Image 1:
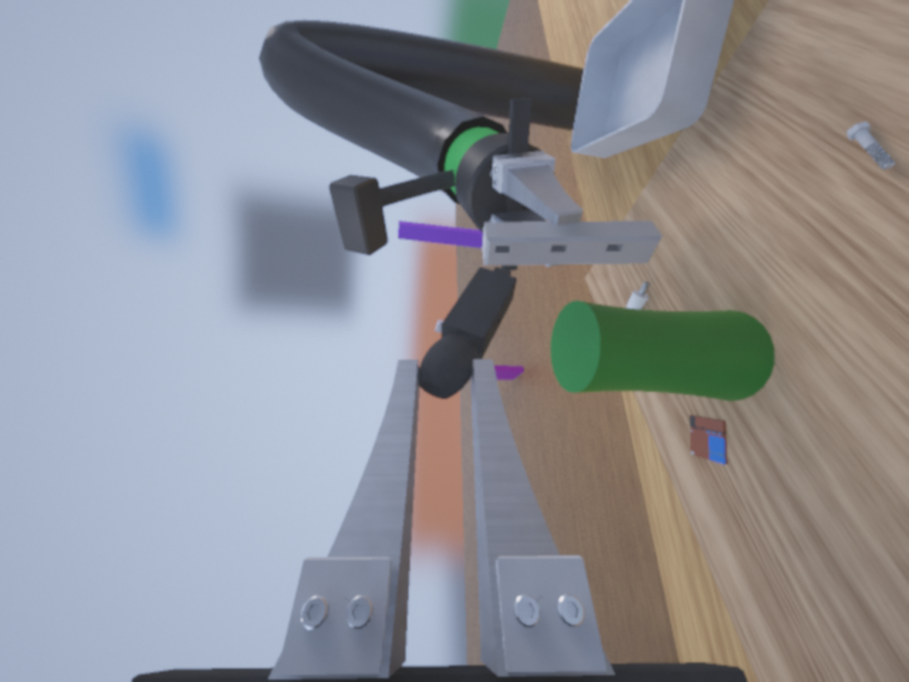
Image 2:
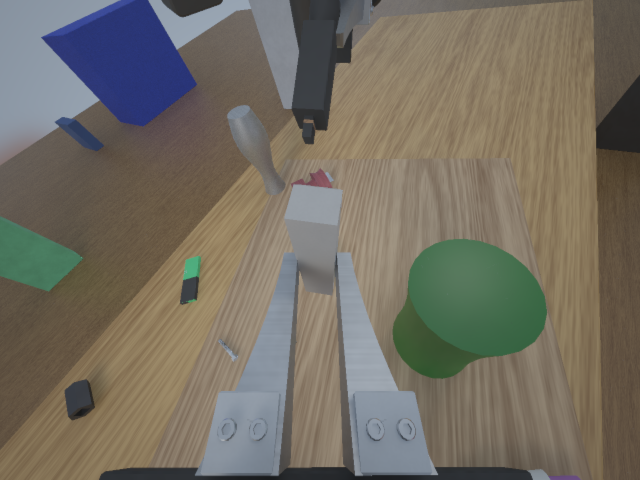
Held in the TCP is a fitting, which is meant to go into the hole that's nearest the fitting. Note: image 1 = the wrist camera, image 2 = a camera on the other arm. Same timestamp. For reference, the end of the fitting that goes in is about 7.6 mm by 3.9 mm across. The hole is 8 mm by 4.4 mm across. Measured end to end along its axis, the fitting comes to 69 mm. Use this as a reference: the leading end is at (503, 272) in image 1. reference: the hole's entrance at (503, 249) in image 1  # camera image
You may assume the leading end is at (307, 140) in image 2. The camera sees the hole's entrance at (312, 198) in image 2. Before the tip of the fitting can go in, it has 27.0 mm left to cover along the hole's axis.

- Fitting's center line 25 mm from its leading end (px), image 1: (482, 307)
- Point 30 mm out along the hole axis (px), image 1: (509, 287)
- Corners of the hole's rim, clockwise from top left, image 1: (495, 245), (511, 245), (510, 252), (494, 252)
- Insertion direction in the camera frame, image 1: [-0.01, -0.76, 0.65]
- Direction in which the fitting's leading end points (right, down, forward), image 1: [0.43, -0.68, 0.60]
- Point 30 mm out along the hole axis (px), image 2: (324, 143)
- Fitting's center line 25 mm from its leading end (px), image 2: (315, 84)
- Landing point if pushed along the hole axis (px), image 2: (294, 190)
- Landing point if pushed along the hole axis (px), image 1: (497, 238)

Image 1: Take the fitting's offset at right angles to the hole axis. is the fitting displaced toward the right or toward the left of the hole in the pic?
toward the left

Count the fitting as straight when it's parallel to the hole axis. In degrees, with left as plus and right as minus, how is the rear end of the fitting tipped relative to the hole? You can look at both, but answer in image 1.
+24.7°

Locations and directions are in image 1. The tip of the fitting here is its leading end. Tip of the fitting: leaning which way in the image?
Right

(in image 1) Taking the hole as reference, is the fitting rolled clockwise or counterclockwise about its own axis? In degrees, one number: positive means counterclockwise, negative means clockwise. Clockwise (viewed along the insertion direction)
-1.4

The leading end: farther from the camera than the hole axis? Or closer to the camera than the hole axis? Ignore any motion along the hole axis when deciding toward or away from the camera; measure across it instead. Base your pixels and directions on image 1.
Closer

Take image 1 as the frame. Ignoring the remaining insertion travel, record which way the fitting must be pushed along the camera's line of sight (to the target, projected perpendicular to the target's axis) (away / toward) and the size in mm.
Away, 7 mm

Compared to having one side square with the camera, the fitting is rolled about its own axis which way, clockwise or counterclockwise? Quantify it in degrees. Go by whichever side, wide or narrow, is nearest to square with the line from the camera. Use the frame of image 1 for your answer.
Hard to tell from this view: probably between 9.0° counterclockwise and 37.0° counterclockwise. A closer look or another angle would help.

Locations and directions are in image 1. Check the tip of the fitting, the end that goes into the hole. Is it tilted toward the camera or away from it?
Away from it

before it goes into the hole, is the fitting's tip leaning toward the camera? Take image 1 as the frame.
no

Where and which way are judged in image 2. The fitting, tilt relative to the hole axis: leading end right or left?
Right

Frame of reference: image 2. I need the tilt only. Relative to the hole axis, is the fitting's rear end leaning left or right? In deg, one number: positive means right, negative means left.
-6.4
